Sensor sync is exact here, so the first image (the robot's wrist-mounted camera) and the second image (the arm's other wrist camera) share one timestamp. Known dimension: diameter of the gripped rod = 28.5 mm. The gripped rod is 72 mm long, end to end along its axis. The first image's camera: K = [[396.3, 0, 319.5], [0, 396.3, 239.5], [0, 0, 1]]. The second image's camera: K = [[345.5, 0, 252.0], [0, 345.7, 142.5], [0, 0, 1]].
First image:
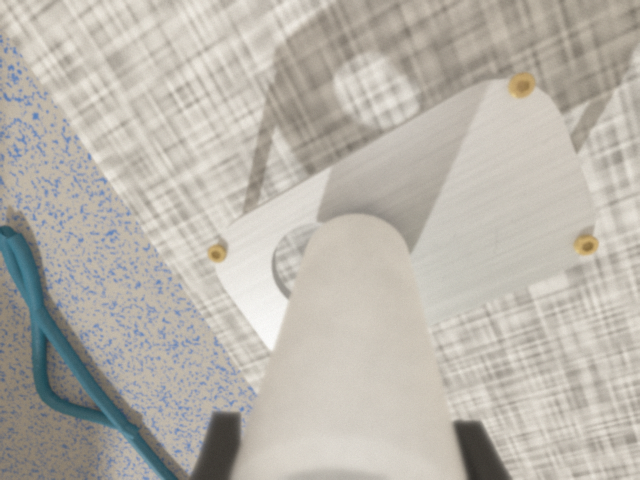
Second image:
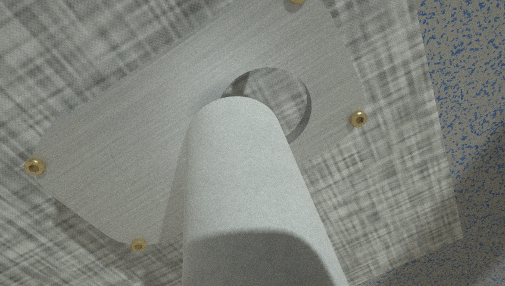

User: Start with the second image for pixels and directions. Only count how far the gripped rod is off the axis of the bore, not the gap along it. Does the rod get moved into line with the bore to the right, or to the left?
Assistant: right

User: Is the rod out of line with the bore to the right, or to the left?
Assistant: left

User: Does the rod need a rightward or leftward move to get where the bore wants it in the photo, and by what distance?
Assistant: Rightward, 11.1 mm

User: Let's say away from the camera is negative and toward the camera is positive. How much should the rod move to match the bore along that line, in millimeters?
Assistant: +2.5 mm

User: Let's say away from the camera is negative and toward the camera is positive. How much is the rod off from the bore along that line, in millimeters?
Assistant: -2.5 mm
